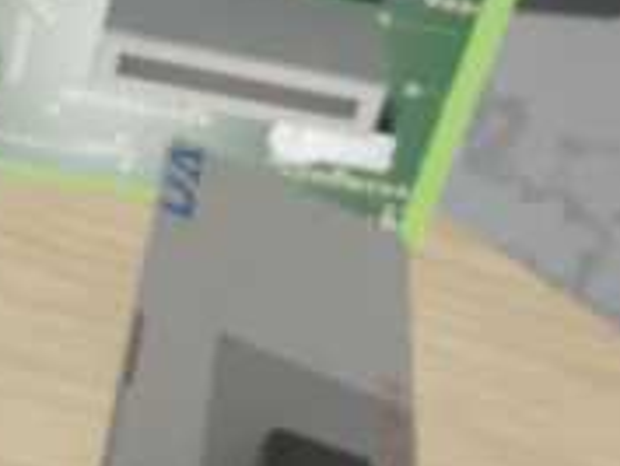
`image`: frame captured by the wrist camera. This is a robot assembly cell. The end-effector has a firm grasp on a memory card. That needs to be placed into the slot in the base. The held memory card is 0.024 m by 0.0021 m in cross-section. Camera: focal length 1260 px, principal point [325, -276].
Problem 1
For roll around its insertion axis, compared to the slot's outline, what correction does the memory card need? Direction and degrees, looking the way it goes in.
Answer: Counterclockwise 14°
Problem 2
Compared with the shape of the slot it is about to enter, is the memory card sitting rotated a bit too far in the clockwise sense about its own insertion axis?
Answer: Yes
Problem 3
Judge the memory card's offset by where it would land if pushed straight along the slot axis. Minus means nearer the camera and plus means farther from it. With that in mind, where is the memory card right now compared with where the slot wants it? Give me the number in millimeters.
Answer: +1.0 mm
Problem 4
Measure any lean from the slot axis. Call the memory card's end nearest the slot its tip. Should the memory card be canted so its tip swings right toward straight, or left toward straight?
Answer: Left
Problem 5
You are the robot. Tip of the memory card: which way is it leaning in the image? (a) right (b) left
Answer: a
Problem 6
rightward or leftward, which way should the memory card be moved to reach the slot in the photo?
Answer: leftward
